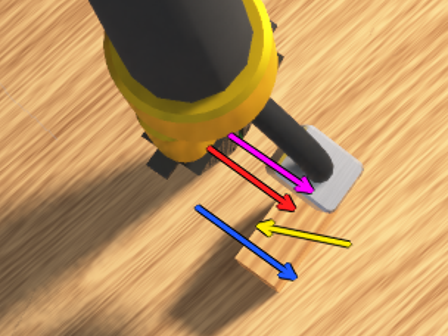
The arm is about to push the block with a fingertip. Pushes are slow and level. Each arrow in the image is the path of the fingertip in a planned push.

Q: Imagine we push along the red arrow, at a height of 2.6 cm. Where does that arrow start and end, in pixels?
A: From [209, 148] to [292, 208]

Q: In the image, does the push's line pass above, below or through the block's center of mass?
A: Above it

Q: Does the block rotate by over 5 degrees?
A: Yes.
